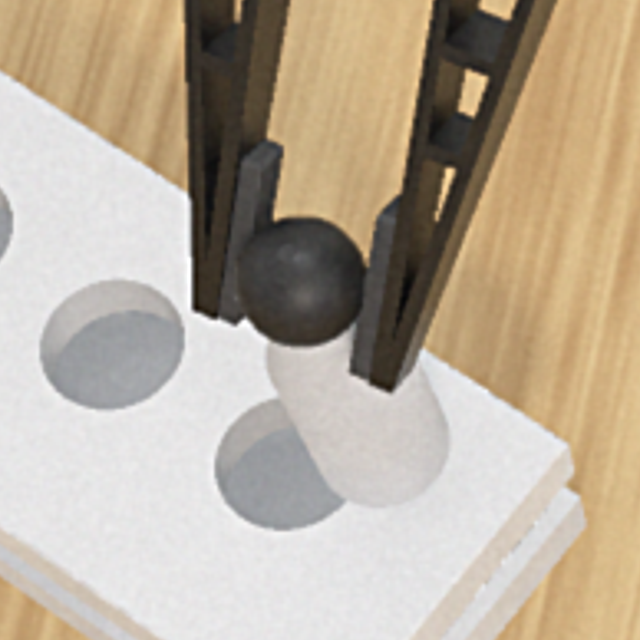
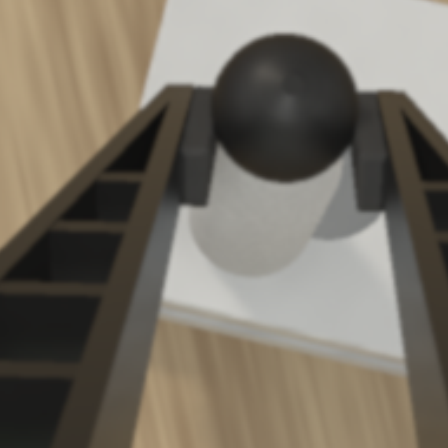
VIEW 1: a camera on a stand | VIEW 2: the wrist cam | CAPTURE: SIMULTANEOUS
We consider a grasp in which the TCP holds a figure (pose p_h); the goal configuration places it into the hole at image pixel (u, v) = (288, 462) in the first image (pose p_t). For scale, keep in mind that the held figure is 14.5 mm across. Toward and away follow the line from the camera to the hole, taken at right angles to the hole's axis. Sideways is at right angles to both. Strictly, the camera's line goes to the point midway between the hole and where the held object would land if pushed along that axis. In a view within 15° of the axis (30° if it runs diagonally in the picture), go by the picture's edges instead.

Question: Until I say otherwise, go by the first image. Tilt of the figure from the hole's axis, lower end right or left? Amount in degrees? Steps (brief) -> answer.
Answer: Lower end at (384, 446)
30 mm back along its center line: (326, 330)
If it were straight, that would be at (344, 322)
The difference has a component of 20.5 px left
At about 10.04 px/mm, that's 20.5 / 10.04 = 2.0 mm
Its top leans asin(2.0 / 30) = 4° that way, so its lower end points right
So: 4° right
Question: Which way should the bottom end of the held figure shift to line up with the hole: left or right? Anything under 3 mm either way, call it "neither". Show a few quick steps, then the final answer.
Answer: Lower end at (384, 446), hole at (288, 462)
Gap along the axis ≈ 0.6 mm
Pushed straight in, it lands at (385, 449)
Its miss has a component of 96.0 px right
Scale that way ≈ 9.42 px/mm
Offset = 96.0 / 9.42 = 10.2 mm
So: left
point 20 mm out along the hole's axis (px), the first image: (258, 382)
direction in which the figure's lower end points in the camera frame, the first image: [0.09, 0.39, 0.92]
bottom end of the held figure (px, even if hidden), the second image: (251, 216)
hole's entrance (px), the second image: (327, 173)
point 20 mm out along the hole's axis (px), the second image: (343, 133)
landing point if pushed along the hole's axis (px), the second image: (250, 217)
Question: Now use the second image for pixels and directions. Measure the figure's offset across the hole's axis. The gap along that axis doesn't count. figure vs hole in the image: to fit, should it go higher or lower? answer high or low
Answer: high
